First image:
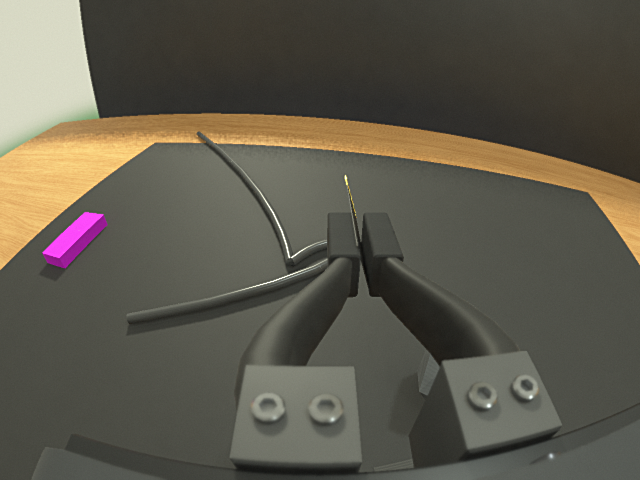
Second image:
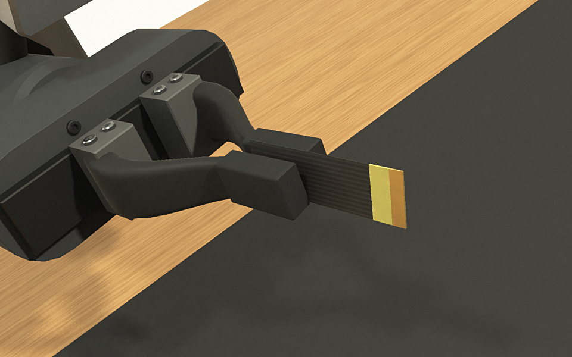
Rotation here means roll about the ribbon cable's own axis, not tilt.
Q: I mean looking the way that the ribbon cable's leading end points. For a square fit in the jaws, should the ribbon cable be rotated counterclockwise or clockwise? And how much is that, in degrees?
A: Clockwise, 16°
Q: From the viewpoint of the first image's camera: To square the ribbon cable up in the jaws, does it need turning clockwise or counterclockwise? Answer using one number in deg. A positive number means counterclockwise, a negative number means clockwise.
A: -16
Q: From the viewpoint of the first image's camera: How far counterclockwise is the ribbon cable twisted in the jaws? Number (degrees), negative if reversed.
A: 16
